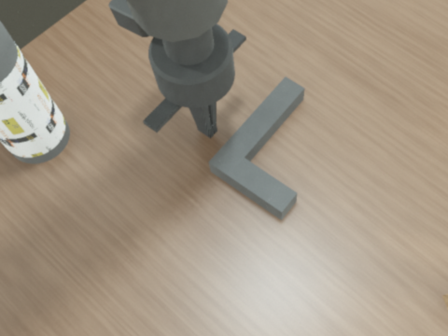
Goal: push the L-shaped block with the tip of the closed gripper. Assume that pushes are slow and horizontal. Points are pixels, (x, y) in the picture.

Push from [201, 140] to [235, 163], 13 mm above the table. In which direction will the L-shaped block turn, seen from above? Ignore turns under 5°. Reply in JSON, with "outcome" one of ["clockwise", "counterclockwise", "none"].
{"outcome": "counterclockwise"}
